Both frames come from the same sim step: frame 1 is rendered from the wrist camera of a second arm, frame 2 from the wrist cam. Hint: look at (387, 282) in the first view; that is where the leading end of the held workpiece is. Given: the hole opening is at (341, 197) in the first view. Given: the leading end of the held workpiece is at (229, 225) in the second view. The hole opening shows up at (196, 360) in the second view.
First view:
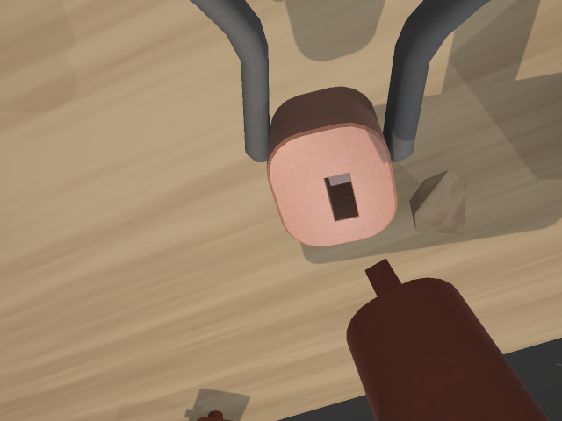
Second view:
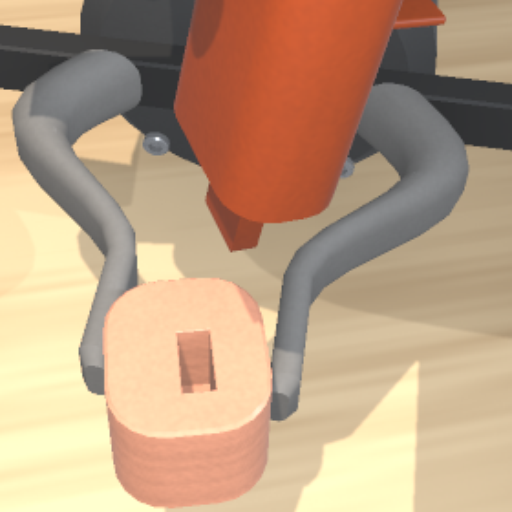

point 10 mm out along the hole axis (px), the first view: (347, 234)
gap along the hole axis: 22.3 mm
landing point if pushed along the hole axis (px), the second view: (228, 351)
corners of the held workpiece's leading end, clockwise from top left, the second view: (204, 201), (229, 197), (256, 248), (230, 253)
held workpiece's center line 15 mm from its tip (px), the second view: (258, 119)
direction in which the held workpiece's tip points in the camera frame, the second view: [-0.19, 0.76, 0.62]
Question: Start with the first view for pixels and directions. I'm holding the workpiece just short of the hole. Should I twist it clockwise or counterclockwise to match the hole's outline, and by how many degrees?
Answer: Clockwise, 16 degrees.
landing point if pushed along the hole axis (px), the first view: (365, 188)
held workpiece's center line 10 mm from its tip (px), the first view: (418, 341)
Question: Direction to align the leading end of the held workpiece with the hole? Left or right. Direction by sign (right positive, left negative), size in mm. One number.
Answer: -3.9
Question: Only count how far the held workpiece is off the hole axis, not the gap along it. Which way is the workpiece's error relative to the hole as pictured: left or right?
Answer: Right
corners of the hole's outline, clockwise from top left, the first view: (324, 178), (349, 173), (358, 216), (335, 221)
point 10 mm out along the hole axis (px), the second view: (195, 307)
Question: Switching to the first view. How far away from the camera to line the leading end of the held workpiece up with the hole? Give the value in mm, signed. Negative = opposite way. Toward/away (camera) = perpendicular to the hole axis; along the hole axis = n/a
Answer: 0.9
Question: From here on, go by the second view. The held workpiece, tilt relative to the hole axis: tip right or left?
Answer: left
